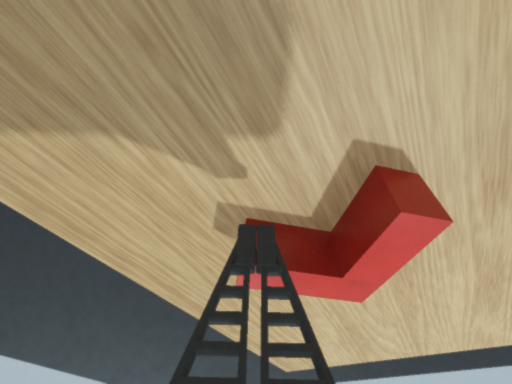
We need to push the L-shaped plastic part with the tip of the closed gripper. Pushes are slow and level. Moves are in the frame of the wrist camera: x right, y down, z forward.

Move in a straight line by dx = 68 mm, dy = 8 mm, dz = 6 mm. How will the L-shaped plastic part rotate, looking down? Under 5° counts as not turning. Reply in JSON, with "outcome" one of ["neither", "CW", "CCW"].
{"outcome": "CW"}

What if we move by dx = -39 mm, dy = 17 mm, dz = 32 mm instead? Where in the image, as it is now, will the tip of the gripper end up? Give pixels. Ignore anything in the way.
(192, 250)

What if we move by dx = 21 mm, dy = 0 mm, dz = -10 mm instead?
(305, 232)

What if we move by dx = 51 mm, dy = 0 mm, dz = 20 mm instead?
(348, 223)

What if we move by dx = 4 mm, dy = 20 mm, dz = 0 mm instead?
(264, 270)

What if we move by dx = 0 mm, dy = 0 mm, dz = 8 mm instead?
(256, 226)

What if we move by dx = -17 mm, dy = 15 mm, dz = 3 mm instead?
(221, 259)

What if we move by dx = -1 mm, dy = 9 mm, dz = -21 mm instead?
(253, 260)

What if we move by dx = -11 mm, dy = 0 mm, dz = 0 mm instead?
(233, 229)
